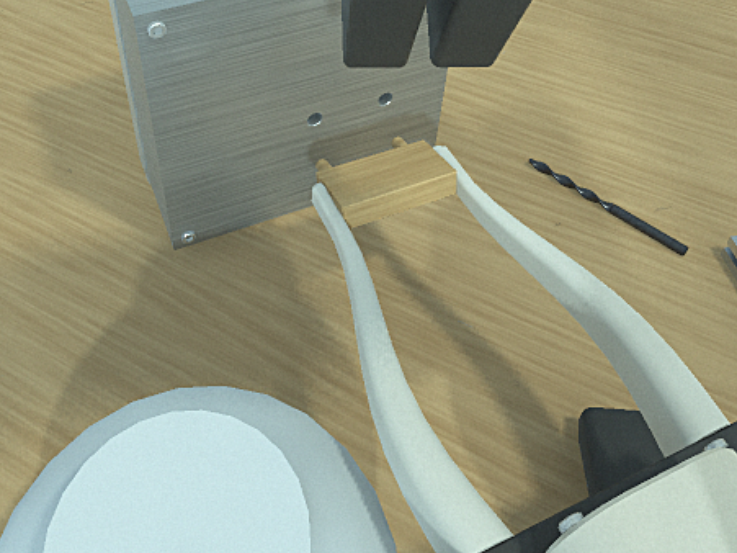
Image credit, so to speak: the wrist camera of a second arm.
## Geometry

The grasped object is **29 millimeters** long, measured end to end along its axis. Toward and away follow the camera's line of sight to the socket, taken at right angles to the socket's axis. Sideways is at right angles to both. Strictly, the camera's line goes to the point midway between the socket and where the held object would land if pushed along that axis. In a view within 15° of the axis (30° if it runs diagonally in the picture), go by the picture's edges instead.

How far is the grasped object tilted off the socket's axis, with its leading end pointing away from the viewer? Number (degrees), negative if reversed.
+13
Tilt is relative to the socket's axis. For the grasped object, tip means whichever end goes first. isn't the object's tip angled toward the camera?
no
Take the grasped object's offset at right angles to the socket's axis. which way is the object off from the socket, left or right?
left
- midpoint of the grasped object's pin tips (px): (359, 152)
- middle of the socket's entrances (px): (350, 109)
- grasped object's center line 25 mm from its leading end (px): (395, 193)
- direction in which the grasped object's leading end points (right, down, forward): [-0.37, -0.40, 0.84]
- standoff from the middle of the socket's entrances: 19.0 mm
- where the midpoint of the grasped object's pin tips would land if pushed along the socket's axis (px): (334, 114)
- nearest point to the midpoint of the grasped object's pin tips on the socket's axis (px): (376, 146)
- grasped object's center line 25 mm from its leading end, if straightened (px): (395, 208)
